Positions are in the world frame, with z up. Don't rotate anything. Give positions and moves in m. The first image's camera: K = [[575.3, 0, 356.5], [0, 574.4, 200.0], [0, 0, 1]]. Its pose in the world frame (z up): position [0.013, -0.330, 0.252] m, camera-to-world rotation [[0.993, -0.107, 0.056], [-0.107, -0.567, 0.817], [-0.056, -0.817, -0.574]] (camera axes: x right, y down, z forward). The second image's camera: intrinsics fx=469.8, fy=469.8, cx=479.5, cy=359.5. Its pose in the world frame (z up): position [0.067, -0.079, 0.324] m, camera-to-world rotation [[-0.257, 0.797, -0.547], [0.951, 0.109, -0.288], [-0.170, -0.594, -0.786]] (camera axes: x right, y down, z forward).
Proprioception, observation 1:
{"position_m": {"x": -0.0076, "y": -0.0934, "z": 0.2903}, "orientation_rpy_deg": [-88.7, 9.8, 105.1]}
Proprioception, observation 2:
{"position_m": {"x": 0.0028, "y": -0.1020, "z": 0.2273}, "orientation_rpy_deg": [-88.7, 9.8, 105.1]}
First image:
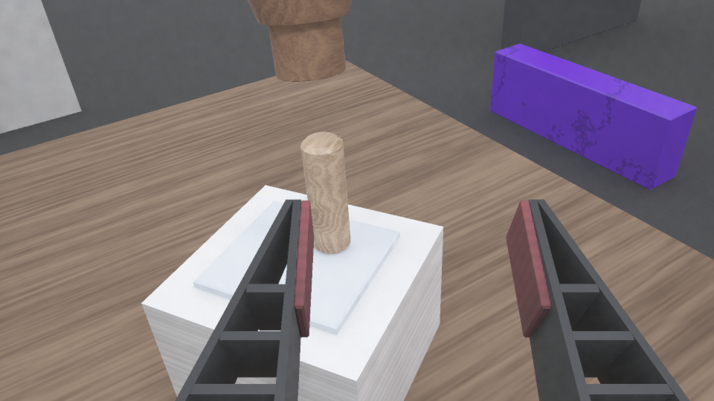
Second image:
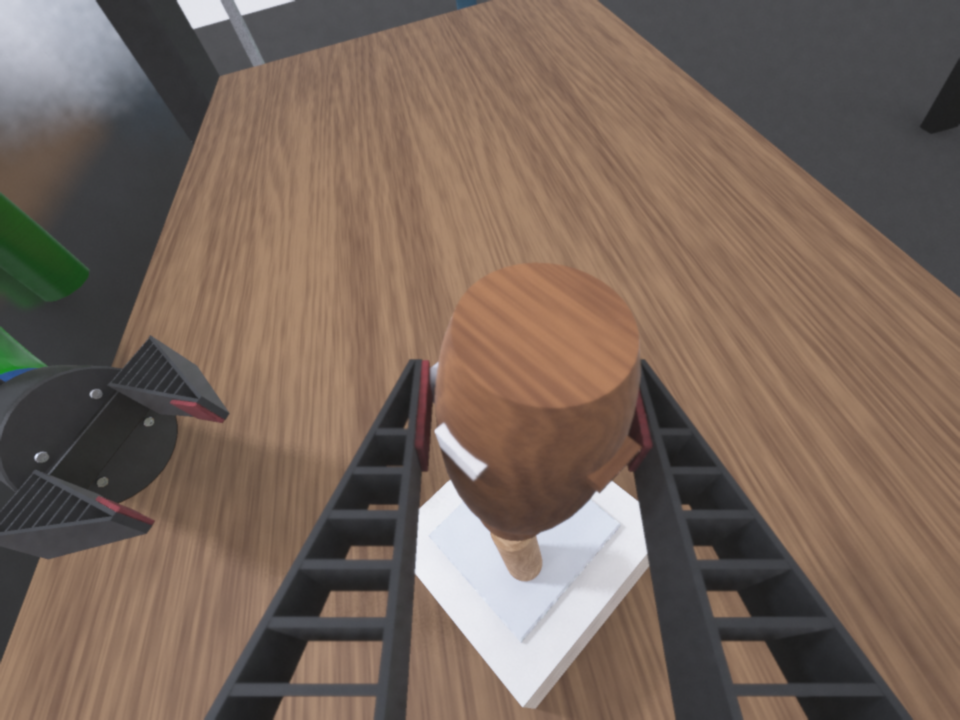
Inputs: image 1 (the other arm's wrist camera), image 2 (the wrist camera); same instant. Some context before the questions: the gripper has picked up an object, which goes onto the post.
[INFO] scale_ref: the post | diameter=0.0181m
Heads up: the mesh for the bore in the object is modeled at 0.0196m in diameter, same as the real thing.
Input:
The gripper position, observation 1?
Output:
{"x": -0.0076, "y": -0.0934, "z": 0.2903}

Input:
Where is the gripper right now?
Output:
{"x": 0.0028, "y": -0.1020, "z": 0.2273}

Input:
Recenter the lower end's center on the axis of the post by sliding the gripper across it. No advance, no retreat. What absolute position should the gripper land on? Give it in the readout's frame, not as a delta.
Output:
{"x": 0.0040, "y": -0.1064, "z": 0.2273}
